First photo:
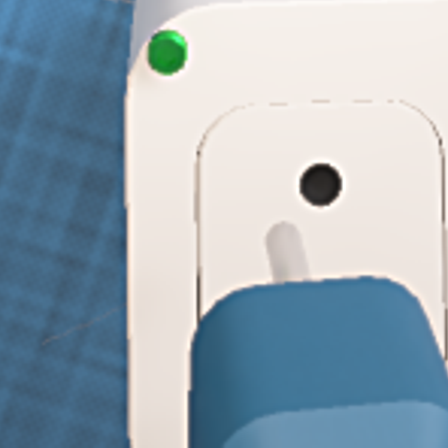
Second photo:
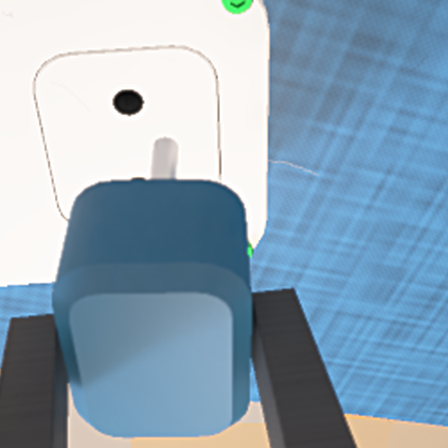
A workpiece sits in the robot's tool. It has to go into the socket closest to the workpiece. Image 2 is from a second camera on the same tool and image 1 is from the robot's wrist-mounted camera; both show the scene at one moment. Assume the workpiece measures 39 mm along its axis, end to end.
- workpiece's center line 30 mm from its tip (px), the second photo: (159, 322)
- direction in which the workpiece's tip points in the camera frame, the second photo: [-0.01, -0.64, 0.77]
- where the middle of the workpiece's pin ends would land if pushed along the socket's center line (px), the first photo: (275, 251)
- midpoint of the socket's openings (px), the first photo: (321, 260)
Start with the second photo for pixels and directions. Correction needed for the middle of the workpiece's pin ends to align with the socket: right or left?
left
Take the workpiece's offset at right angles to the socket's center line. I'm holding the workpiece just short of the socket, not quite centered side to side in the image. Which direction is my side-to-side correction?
Leftward.
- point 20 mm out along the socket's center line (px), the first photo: (340, 379)
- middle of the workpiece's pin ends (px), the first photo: (282, 319)
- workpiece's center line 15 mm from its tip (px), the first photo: (303, 419)
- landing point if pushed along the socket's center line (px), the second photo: (166, 150)
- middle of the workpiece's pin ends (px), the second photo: (168, 191)
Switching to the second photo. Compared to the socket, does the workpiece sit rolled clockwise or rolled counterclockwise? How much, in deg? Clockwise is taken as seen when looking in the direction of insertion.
clockwise, 1 deg
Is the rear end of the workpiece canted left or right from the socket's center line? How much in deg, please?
left, 5 deg
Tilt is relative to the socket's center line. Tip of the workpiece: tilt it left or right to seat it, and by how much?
Left by 5°
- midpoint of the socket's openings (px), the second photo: (133, 147)
